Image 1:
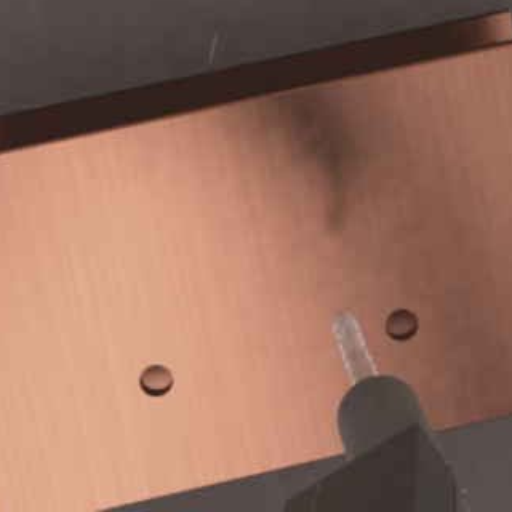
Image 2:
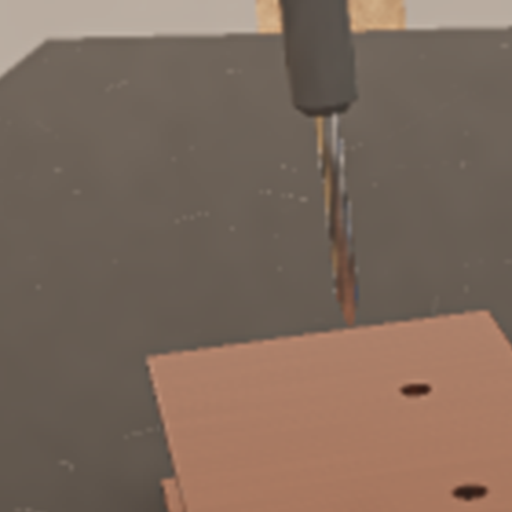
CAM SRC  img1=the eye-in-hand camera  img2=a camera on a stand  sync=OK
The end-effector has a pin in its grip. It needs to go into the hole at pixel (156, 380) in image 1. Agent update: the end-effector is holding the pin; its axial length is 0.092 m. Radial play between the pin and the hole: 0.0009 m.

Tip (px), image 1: (339, 311)
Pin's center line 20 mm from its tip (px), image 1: (359, 365)
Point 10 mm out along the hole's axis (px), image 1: (152, 410)
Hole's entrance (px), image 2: (470, 492)
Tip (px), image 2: (350, 327)
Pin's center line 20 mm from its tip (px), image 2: (336, 200)
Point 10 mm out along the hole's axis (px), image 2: (466, 429)
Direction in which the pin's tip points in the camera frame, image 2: [0.12, 0.92, 0.37]
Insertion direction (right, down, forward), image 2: [0.09, 0.90, 0.43]
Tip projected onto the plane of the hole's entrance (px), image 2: (358, 421)
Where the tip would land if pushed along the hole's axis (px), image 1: (331, 272)

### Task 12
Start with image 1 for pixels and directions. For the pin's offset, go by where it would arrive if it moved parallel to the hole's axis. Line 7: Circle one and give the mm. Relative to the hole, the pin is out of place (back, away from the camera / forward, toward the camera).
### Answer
Forward, toward the camera, 16.2 mm

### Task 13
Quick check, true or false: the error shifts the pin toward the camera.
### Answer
True

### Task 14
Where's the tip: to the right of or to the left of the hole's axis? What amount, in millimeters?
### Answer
27.3 mm right

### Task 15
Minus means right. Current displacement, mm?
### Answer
-27.3 mm

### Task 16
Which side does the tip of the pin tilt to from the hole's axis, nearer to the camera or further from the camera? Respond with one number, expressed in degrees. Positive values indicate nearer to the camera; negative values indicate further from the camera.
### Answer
-2

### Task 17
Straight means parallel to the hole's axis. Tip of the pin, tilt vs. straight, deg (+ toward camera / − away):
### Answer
-2°

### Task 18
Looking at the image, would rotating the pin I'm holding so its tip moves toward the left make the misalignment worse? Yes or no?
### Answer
Yes

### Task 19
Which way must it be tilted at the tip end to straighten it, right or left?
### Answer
right

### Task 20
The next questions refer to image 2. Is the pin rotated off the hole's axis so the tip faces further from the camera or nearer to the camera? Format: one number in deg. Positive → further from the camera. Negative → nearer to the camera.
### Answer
-3

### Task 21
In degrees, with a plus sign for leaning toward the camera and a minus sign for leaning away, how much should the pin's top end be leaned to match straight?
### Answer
+3°
